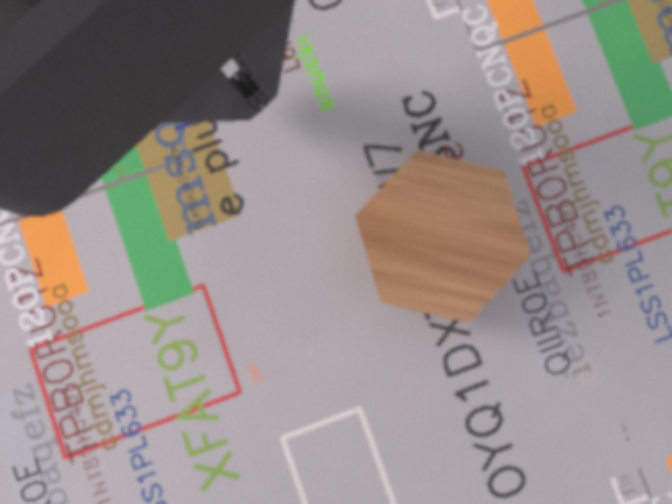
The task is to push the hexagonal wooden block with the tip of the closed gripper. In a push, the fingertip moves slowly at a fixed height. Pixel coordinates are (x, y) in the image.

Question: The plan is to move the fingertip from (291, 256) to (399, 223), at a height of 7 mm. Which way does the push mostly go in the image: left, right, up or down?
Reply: right

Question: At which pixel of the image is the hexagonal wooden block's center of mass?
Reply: (442, 237)

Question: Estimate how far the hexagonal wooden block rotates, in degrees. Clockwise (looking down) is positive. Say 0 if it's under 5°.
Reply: 15
